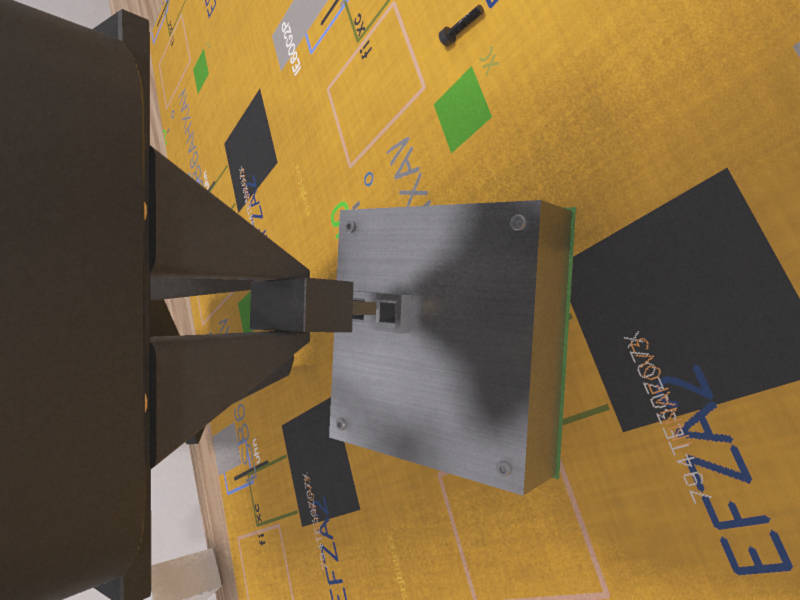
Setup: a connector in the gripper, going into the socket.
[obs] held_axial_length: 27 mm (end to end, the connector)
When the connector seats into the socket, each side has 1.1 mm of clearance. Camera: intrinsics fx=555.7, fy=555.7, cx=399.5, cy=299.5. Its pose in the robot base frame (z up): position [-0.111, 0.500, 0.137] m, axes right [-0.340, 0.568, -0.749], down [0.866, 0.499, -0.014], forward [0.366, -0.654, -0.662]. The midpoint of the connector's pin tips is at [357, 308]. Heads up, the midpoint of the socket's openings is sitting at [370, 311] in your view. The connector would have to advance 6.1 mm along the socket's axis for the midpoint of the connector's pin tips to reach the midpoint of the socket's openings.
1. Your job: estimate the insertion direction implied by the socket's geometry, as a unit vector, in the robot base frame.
[0.08, -0.17, -0.98]
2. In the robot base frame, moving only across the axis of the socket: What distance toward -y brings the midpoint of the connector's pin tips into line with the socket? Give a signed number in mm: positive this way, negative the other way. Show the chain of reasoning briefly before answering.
Move toward the bottom of the picture ≈ 0.8 mm, along [0.85, 0.52, -0.02]
Move away from the viewer ≈ 0.6 mm, along [0.51, -0.84, 0.19]
y: 0.8 × 0.52 + 0.6 × -0.84 = -0.1 mm
=> 0.1
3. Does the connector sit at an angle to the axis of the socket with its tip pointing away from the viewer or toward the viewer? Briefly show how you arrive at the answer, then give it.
If it were straight, the connector would be seen about 42° from end-on
It's seen about 49° from end-on
Its back end leans 49 - 42 = 7° away from the viewer, so its tip points toward the viewer
=> toward
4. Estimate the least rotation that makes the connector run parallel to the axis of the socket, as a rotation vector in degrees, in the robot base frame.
[-7, -1, 0]
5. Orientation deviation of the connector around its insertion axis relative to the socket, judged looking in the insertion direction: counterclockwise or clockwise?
counterclockwise
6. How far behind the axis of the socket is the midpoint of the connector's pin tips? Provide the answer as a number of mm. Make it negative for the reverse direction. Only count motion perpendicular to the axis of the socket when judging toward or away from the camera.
-0.6
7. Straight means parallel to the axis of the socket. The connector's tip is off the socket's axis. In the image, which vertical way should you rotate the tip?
Up
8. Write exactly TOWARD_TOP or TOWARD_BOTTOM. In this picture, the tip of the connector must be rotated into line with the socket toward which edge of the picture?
TOWARD_TOP
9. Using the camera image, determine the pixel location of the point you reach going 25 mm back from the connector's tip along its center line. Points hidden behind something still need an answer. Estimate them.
[283, 305]
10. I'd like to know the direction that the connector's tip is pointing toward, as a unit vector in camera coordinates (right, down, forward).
[0.70, 0.05, 0.71]
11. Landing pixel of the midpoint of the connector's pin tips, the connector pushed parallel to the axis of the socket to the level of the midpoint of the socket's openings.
[371, 308]
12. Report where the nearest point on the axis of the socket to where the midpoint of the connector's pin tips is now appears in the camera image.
[356, 311]
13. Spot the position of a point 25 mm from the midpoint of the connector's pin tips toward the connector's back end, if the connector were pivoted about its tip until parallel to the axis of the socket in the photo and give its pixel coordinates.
[291, 309]
